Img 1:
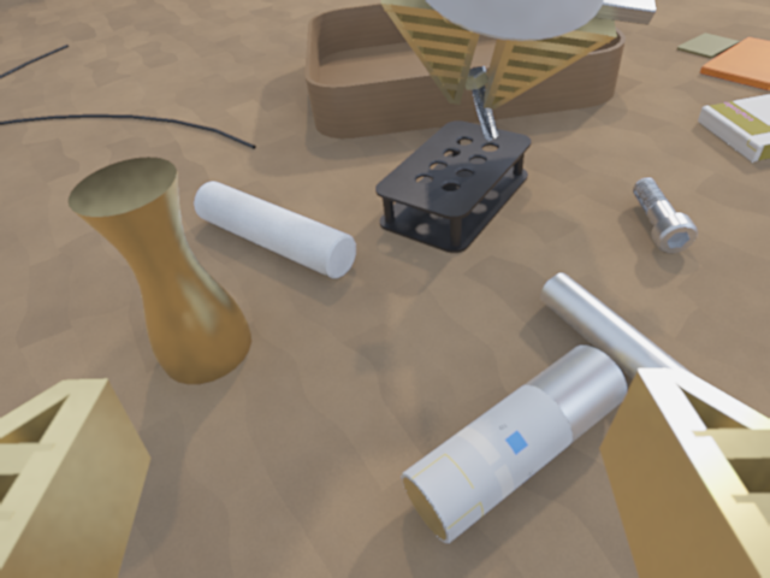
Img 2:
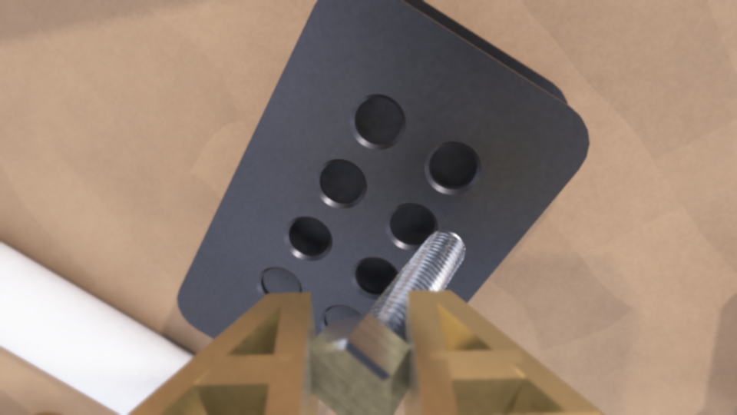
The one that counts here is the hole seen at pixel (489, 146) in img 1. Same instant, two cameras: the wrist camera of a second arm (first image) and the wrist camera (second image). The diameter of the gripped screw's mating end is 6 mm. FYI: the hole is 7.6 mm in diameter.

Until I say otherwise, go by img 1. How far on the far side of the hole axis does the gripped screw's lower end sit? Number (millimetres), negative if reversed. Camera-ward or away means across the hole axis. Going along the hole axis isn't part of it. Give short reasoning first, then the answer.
Img 1: tip at [491, 136], hole at [489, 146]
Img 2: tip at [446, 247], hole at [452, 168]
Let g be the gap along the axis, d the offset away from img 1's camera, and s the offset to the right in img 1
s ≈ 0.6 mm
In img 1 it looks 4.3 mm out along the axis: 0.87 g + 0.49 d = 4.3
In img 2 it looks 11.6 mm out along the axis: 0.34 g - 0.94 d + 0.04 s = 11.6
Solving: g = 9.9 mm, d = -8.7 mm
So: -8.7
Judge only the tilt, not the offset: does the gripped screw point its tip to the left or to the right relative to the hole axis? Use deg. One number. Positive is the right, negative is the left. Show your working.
Tip at [491, 136]
30 mm back along its center line: [474, 74]
If it were straight, that would be at [494, 70]
The difference has a component of 19.8 px to the left
At about 2.45 px/mm, that's 19.8 / 2.45 = 8.1 mm
Its rear end leans asin(8.1 / 30) = 16° that way, so its tip points to the right
So: 16
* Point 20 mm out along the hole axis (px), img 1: [491, 106]
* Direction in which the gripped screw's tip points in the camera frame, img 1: [0.36, 0.68, 0.63]
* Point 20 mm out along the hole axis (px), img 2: [447, 223]
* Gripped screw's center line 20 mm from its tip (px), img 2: [392, 322]
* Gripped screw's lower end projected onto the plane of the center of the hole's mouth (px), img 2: [449, 219]
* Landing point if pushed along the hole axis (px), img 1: [490, 156]
